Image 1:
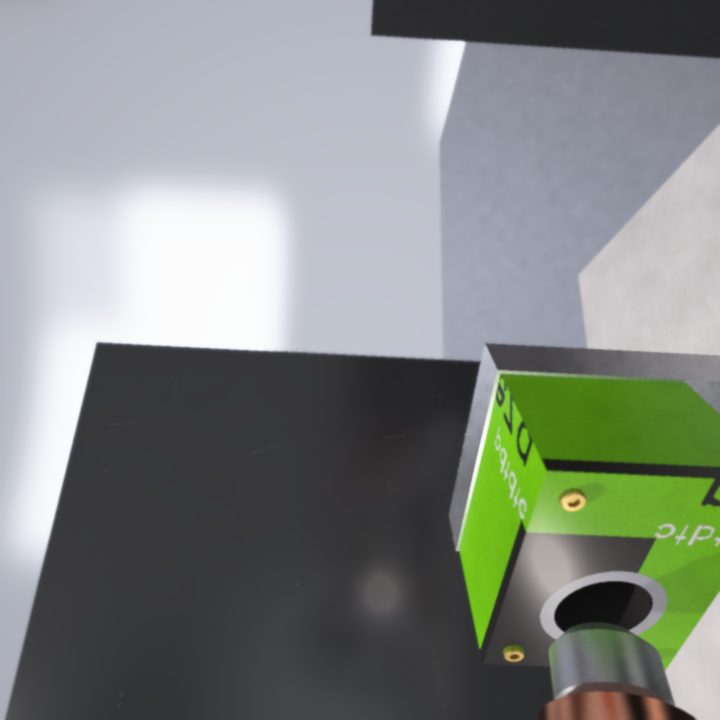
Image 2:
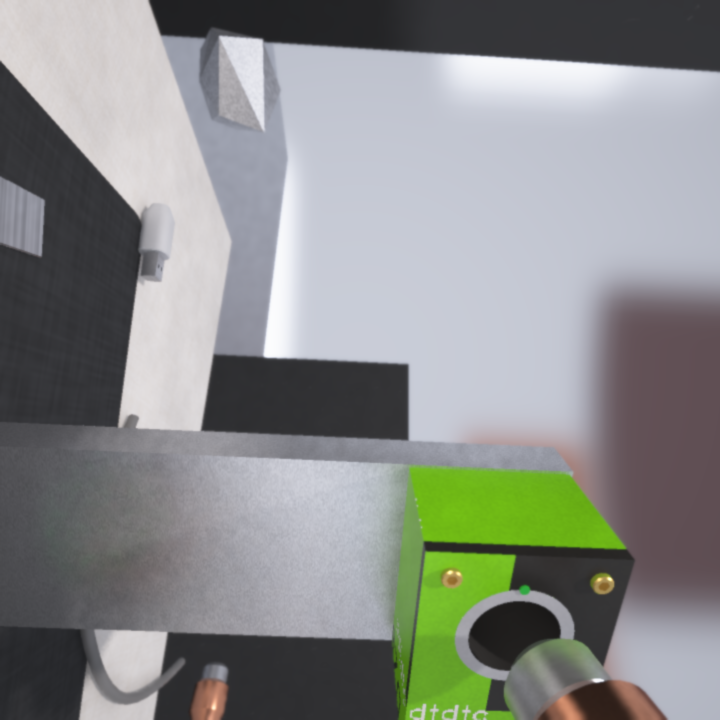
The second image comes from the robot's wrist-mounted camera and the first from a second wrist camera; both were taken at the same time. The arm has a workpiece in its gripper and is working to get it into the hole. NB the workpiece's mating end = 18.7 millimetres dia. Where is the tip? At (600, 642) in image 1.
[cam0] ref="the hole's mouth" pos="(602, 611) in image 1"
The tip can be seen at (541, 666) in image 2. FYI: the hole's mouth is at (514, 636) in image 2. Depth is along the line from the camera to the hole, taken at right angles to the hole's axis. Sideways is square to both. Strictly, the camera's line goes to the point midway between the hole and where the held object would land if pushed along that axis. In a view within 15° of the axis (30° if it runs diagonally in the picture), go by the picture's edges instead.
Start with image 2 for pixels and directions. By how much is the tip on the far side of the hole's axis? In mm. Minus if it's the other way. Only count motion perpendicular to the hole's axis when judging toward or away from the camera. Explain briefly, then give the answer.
Image 2: tip at (541, 666), hole at (514, 636)
Image 1: tip at (600, 642), hole at (602, 611)
Let g be the gap along the axis, d the offset away from image 2's camera, and s the offset to the right in image 2
s ≈ 3.0 mm
In image 2 it looks 5.9 mm out along the axis: 0.78 g + 0.63 d - 0.01 s = 5.9
In image 1 it looks 4.6 mm out along the axis: 0.87 g - 0.49 d - 0.05 s = 4.6
Solving: g = 6.3 mm, d = 1.6 mm
Answer: 1.6
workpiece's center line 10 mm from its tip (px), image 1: (612, 702)
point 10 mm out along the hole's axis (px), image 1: (626, 663)
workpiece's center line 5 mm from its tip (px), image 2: (556, 690)
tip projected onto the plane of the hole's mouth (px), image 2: (530, 638)
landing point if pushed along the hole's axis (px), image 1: (586, 609)
